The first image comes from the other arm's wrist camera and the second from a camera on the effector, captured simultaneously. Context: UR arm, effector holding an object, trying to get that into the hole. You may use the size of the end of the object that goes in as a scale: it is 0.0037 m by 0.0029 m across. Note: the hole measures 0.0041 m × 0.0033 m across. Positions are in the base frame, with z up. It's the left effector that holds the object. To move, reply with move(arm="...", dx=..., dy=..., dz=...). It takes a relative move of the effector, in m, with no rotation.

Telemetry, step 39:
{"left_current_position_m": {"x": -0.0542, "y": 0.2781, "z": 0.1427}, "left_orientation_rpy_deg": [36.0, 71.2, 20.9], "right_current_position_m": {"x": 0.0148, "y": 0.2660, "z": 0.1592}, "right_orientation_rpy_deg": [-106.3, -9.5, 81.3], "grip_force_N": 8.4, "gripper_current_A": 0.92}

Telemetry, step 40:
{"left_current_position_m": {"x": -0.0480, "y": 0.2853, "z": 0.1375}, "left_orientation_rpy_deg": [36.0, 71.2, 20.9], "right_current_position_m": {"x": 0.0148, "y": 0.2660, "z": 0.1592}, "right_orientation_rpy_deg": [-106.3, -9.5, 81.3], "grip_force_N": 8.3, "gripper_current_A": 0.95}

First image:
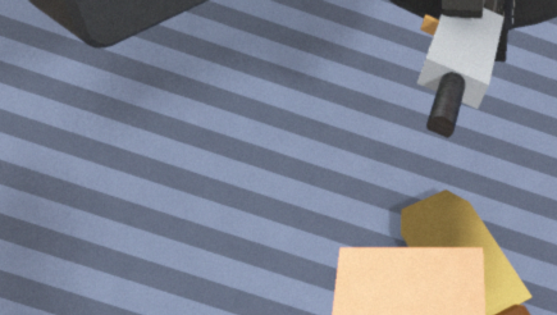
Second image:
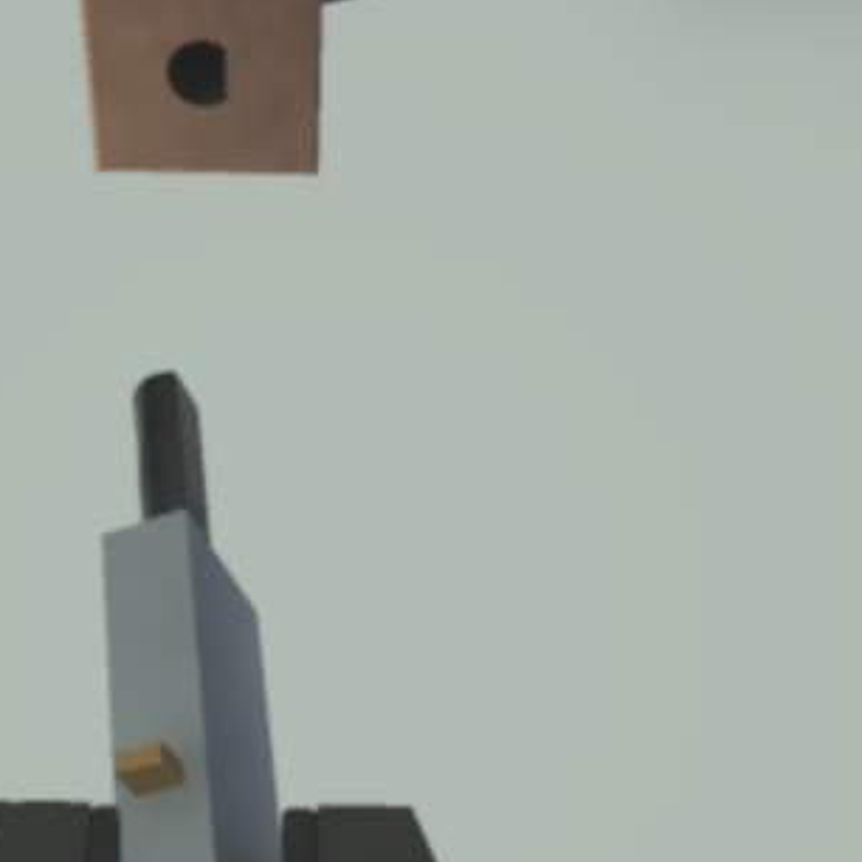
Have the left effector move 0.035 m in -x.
move(arm="left", dx=-0.0350, dy=0.0000, dz=0.0000)
